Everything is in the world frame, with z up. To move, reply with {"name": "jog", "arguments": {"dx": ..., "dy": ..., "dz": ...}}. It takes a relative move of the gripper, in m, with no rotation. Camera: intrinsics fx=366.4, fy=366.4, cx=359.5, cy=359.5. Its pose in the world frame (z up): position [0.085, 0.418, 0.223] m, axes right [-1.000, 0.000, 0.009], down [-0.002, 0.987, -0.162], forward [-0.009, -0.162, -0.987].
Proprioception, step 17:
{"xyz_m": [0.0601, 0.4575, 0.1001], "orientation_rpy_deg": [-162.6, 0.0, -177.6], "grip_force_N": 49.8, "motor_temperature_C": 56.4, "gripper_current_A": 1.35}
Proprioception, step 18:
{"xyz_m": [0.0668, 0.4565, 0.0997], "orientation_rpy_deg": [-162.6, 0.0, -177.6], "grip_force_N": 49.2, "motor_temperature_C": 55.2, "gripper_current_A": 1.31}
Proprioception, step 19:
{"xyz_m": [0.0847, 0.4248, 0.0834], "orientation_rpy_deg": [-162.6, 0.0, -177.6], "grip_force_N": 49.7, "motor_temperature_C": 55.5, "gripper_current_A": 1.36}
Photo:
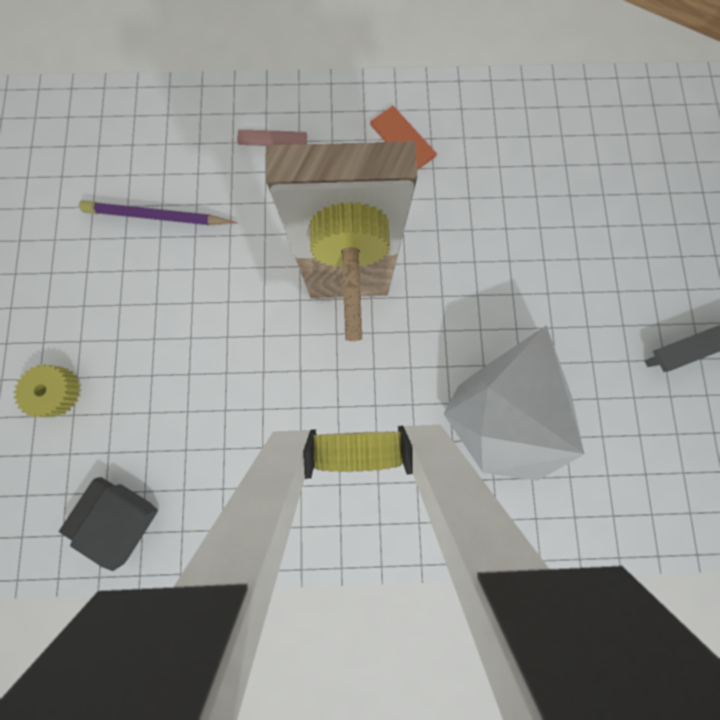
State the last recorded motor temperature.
55.5 C
